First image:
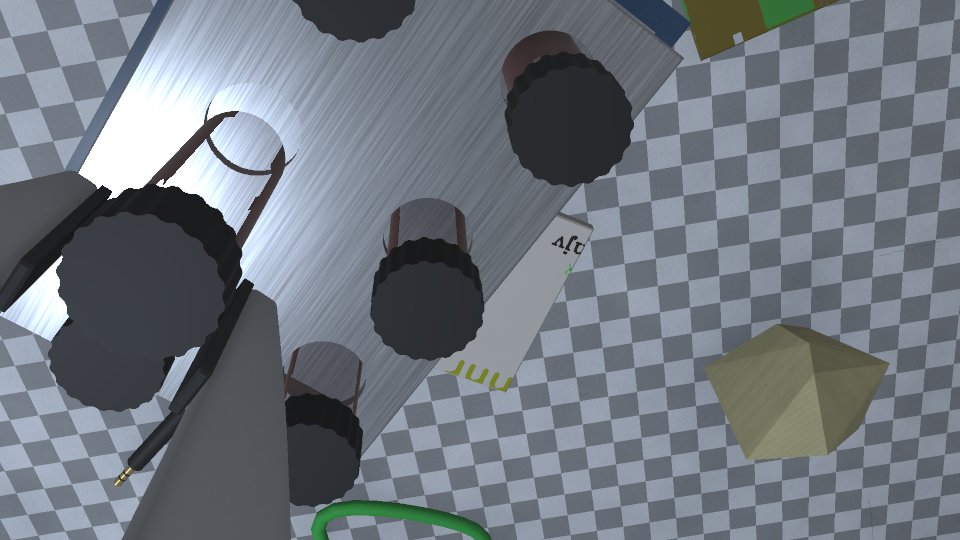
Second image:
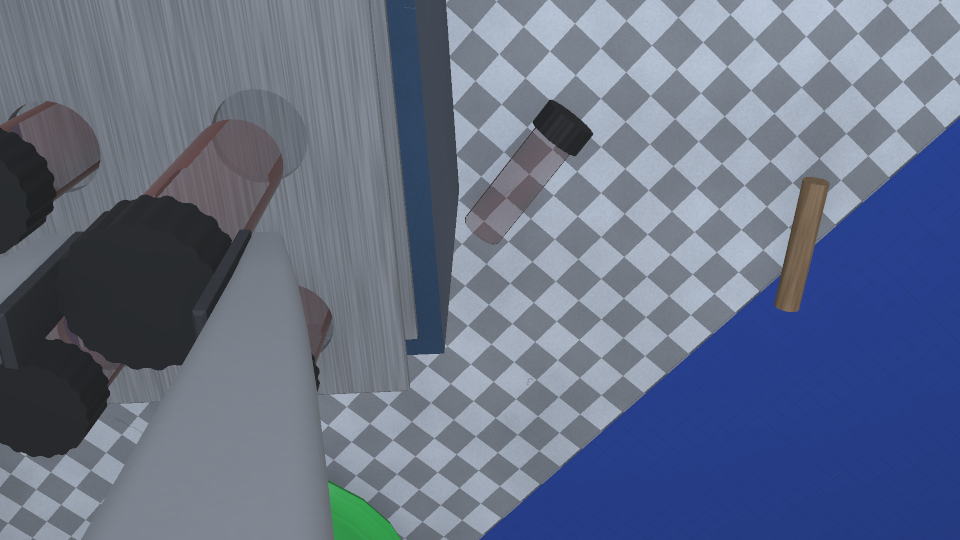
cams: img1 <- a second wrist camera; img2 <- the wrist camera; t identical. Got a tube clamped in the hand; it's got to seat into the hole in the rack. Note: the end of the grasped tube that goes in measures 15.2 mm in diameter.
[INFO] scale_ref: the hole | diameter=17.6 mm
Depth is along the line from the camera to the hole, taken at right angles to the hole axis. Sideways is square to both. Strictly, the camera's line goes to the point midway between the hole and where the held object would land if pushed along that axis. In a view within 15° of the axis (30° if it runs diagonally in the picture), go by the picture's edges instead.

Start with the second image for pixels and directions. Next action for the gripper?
Tilt the tube's tail end 2 degrees left, pivoting on its tip. Then slide it straight in.
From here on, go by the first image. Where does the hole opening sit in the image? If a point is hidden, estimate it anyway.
(253, 130)
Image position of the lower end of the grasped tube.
(241, 153)
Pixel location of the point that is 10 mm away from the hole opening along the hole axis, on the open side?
(242, 148)
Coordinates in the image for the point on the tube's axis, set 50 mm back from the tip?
(146, 281)
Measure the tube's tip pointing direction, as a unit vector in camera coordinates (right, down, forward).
[-0.03, -0.42, 0.91]
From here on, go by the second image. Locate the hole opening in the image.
(259, 136)
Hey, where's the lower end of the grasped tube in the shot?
(239, 161)
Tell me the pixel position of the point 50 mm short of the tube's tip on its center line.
(144, 292)
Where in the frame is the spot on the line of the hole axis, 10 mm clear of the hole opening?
(245, 152)
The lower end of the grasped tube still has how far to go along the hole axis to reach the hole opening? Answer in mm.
13.7 mm
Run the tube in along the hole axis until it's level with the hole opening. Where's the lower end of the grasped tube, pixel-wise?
(258, 139)
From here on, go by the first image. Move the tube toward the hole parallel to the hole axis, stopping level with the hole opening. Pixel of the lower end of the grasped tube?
(255, 129)
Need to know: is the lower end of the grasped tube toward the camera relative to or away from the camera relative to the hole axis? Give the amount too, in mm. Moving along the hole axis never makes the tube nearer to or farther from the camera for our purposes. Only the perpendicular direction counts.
Toward, 0.5 mm
